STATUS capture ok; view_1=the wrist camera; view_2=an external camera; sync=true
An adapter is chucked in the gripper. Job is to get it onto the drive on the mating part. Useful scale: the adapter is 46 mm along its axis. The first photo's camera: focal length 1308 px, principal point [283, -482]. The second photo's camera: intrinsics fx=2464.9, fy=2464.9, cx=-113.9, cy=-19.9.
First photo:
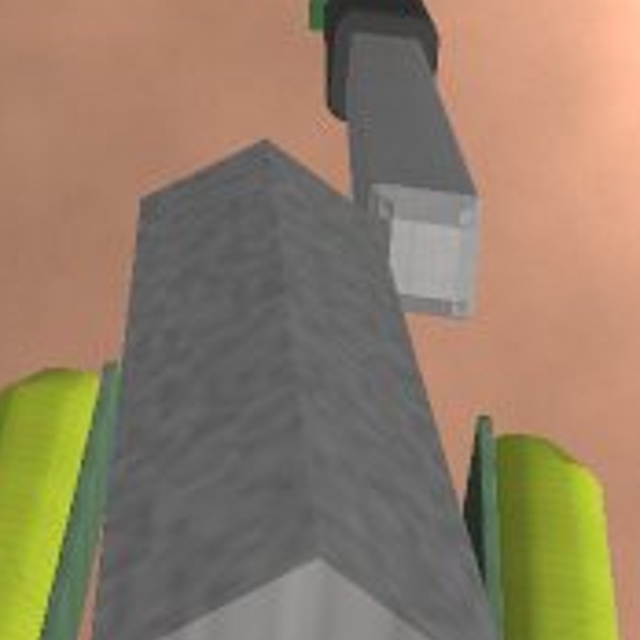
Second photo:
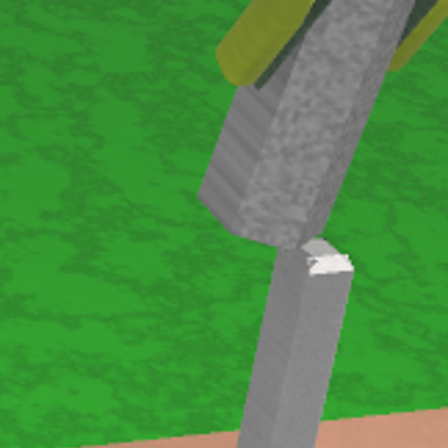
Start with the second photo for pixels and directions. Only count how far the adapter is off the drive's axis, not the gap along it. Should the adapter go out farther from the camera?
Yes
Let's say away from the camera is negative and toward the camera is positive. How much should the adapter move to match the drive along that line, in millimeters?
-9.0 mm
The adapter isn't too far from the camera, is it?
No, it isn't.
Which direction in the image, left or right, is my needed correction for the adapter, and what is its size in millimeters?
Right, 10.3 mm
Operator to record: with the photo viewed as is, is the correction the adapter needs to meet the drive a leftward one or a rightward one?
Rightward
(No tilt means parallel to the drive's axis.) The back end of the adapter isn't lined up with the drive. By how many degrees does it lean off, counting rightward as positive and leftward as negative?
+8.5°
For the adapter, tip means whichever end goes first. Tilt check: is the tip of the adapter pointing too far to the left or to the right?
left
